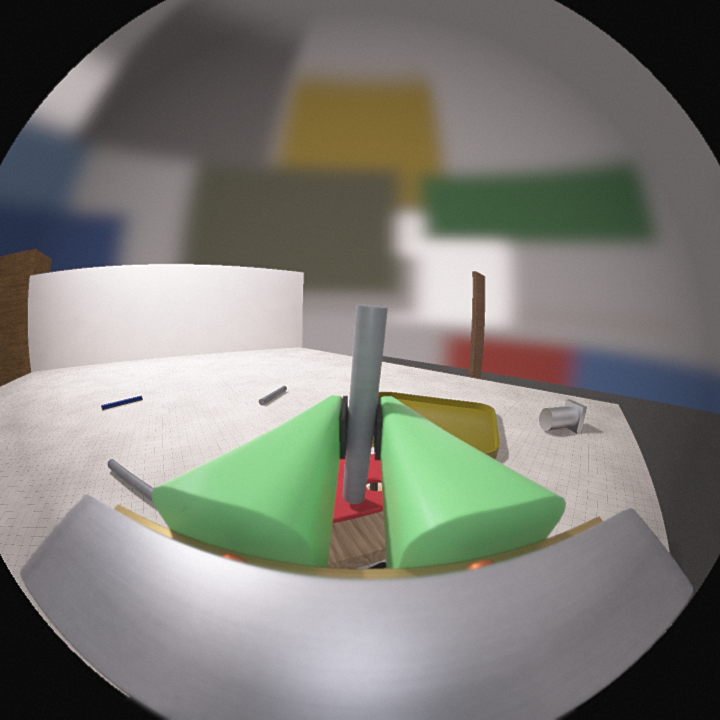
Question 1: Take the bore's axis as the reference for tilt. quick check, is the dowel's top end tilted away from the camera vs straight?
no
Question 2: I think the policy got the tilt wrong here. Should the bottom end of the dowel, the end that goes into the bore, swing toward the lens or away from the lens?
toward
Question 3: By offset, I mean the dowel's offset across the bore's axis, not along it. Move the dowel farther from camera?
Yes
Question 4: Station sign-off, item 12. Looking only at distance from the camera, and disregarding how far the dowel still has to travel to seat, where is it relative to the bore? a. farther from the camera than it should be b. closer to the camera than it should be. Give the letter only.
b
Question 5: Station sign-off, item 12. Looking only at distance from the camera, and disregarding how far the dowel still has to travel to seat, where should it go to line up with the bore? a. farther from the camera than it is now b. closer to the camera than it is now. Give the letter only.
a
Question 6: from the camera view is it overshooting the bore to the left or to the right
to the left
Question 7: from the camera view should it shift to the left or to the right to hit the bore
to the right
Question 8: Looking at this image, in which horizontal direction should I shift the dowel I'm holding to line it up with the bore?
To the right.
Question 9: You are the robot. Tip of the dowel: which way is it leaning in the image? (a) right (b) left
b
